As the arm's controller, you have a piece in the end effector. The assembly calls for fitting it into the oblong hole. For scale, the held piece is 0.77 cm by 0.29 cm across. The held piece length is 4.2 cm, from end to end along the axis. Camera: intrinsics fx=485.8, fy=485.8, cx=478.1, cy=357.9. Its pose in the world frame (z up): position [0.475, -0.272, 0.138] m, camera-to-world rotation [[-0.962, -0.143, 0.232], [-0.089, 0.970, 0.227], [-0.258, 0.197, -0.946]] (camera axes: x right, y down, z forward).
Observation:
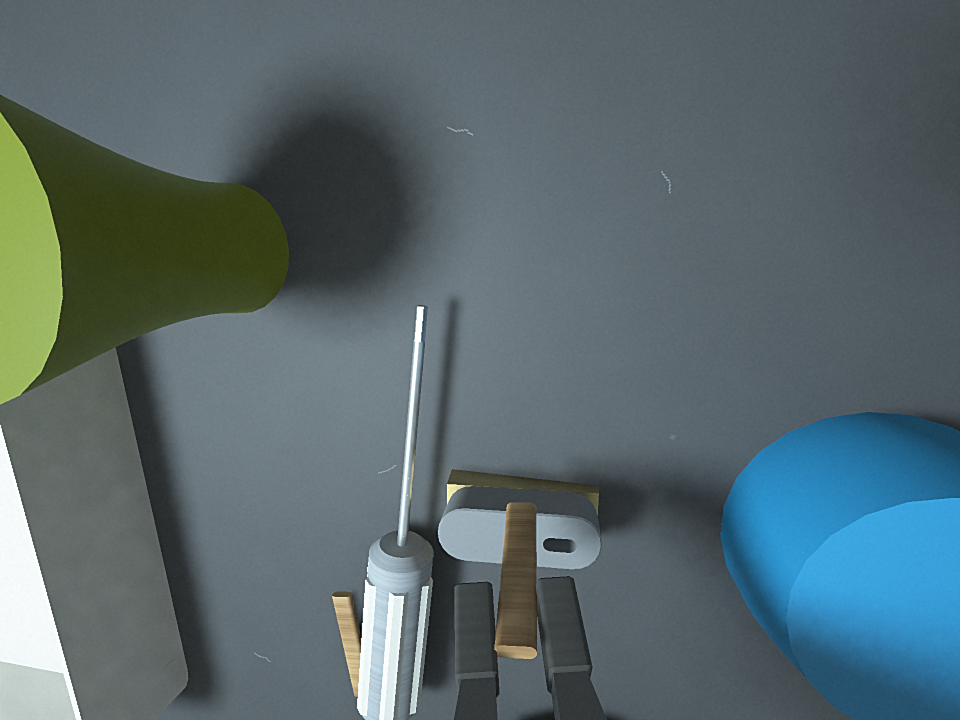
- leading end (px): (521, 507)
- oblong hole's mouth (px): (559, 545)
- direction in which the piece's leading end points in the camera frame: [0.11, -0.34, 0.94]
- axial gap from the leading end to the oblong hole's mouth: 2.3 mm
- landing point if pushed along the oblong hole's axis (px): (522, 503)
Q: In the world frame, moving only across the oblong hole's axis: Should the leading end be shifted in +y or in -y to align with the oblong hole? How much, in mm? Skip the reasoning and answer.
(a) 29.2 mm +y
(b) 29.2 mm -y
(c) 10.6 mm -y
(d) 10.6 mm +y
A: d
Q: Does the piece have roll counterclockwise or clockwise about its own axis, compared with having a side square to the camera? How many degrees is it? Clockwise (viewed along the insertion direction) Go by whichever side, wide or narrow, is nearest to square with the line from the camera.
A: 4° counterclockwise
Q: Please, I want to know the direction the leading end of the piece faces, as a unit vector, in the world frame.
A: [0.16, -0.12, -0.98]
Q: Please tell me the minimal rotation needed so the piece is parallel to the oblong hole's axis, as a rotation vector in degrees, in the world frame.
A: [8, 2, 1]
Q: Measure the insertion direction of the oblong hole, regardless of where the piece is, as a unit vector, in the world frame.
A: [0.12, 0.01, -0.99]
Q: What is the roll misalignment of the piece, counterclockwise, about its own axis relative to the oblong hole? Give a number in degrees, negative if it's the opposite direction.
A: +3
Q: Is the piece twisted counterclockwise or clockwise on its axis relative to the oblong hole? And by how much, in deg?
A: 3° counterclockwise
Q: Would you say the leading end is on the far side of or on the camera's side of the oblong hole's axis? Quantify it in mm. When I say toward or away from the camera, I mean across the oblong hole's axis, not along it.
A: 11.6 mm to the camera's side
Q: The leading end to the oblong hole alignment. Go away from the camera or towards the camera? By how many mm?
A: 11.6 mm away
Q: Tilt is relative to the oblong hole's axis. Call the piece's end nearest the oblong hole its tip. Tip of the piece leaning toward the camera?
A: Yes
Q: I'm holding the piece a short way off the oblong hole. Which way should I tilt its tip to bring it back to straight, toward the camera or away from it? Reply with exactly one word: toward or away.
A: away
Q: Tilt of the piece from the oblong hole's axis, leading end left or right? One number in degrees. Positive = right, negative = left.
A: -2
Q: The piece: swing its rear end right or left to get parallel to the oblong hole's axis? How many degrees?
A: 2° left
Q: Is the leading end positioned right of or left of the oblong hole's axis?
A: left
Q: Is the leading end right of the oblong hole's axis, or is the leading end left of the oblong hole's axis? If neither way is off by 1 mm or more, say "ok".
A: left
